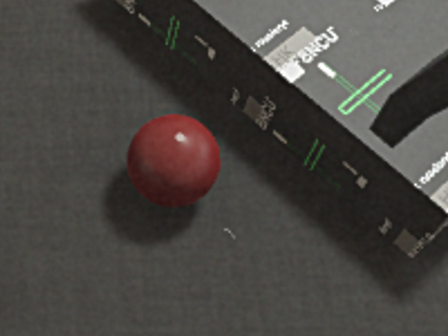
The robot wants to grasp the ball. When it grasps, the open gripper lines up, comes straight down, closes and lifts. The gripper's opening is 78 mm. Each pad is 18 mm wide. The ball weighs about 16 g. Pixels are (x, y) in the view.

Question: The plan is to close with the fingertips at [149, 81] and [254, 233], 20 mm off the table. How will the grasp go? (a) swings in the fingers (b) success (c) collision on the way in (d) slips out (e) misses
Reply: b
